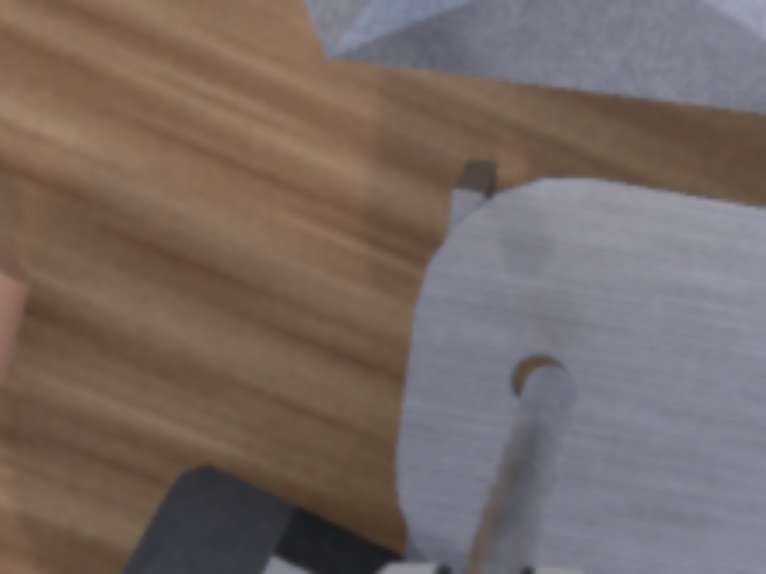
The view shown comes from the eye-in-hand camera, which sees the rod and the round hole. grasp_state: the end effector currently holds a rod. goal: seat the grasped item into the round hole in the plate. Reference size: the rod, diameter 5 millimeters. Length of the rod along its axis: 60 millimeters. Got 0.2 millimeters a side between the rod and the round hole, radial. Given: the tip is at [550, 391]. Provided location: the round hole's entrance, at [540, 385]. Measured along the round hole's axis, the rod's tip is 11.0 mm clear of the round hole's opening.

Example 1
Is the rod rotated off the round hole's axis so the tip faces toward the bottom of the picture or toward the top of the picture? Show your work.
Tip at [550, 391]
30 mm back along its center line: [514, 513]
If it were straight, that would be at [532, 489]
The difference has a component of 24.4 px toward the bottom of the picture
At about 11.92 px/mm, that's 24.4 / 11.92 = 2.0 mm
Its tail end leans asin(2.0 / 30) = 4° that way, so its tip points toward the top of the picture
So: Up
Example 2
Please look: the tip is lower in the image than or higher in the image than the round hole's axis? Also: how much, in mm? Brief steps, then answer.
Tip at [550, 391], round hole at [540, 385]
Gap along the axis ≈ 11.0 mm
Pushed straight in, it lands at [555, 362]
Its miss has a component of 23.5 px toward the top of the picture
Scale that way ≈ 10.0 px/mm
Offset = 23.5 / 10.0 = 2.4 mm
So: Higher, 2.4 mm
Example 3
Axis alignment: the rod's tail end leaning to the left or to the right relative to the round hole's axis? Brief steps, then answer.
Tip at [550, 391]
30 mm back along its center line: [514, 513]
If it were straight, that would be at [532, 489]
The difference has a component of 18.2 px to the left
At about 12.49 px/mm, that's 18.2 / 12.49 = 1.5 mm
Its tail end leans asin(1.5 / 30) = 3° that way, so its tip points to the right
So: Left
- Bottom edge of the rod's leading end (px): [551, 416]
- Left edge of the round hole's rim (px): [512, 385]
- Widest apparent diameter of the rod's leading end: 54 px
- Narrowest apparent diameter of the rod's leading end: 50 px
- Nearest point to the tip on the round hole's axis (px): [533, 416]
